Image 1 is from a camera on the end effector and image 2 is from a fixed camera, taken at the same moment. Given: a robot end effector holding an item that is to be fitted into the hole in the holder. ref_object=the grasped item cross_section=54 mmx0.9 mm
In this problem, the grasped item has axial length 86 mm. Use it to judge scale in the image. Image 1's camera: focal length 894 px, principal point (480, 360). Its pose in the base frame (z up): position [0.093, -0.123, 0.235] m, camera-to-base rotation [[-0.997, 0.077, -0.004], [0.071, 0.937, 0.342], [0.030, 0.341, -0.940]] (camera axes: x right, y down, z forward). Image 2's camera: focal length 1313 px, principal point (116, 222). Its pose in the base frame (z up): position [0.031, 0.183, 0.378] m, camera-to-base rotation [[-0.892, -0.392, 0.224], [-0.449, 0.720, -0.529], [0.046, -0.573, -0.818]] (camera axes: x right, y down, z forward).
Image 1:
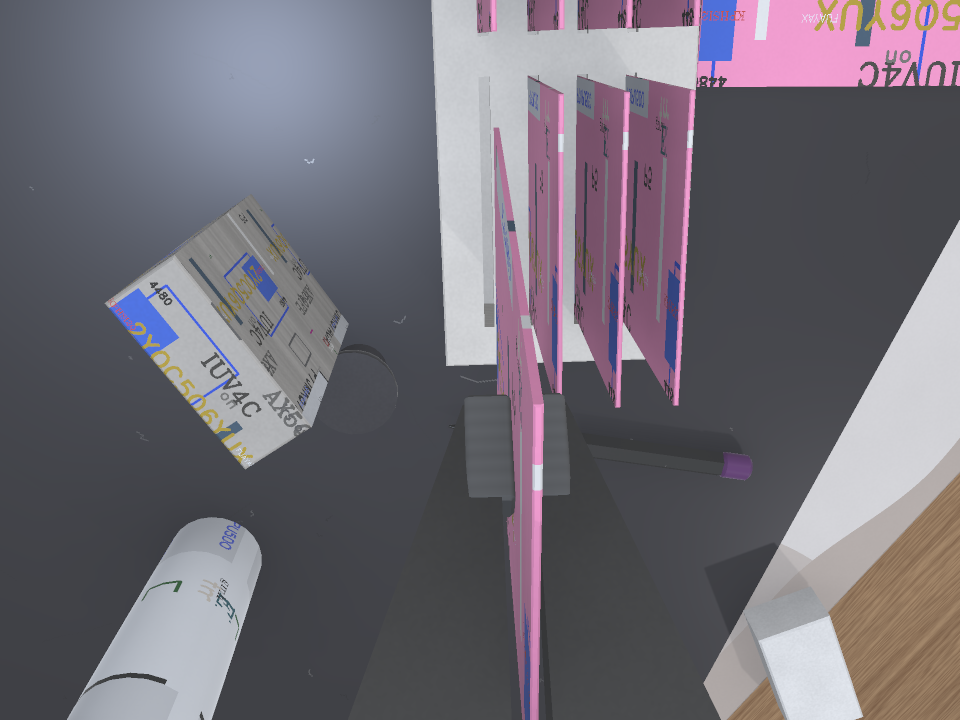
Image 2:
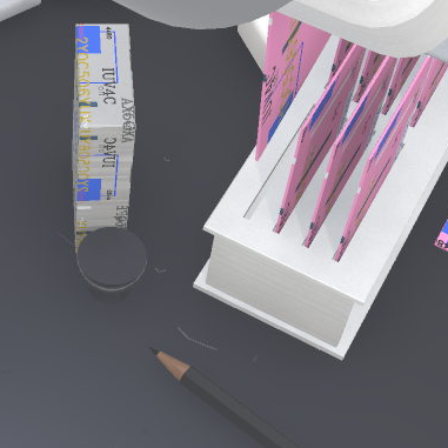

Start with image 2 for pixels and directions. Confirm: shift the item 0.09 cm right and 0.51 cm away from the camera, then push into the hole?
Not yet. Swing the item's rear end 3° right and 9° away from the camera, pivoting on its leading end. Then make that move, and slide it straight in.
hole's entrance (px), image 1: (486, 207)
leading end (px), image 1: (498, 274)
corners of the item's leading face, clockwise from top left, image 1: (493, 135), (499, 135), (501, 394), (497, 394)
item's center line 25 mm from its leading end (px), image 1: (504, 340)
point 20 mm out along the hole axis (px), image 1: (490, 225)
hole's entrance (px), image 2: (282, 159)
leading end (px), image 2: (296, 92)
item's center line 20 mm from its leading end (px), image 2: (301, 55)
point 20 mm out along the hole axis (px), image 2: (292, 121)
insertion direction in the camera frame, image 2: [-0.05, 0.57, 0.82]
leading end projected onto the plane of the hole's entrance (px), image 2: (277, 171)
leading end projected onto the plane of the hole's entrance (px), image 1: (489, 230)
